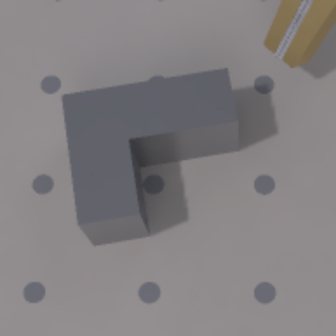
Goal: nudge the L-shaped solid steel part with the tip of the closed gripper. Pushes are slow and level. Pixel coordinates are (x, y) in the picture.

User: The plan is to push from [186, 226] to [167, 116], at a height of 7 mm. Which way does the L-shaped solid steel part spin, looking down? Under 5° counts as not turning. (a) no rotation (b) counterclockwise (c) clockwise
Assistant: b
